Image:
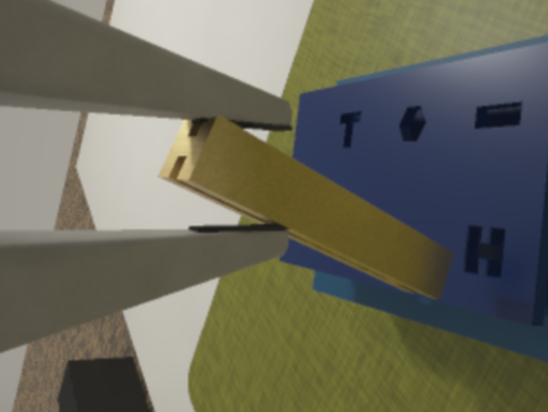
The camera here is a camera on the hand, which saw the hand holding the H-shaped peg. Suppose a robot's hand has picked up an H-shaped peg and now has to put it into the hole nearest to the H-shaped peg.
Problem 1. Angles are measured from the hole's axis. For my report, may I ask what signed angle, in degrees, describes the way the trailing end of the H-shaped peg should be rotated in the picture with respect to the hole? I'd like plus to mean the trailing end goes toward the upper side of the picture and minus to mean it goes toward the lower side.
-16.4°

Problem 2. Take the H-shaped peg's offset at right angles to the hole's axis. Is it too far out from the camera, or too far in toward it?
Too far out from the camera, 4 mm.

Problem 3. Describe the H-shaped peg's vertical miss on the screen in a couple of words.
Too far down

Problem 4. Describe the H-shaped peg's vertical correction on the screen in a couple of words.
Move it up

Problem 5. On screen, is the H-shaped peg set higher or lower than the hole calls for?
lower

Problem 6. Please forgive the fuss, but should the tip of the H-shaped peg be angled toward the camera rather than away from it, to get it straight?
Yes

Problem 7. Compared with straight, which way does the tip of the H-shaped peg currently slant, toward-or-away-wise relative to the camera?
Away from the camera

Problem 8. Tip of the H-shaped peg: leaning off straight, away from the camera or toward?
Away
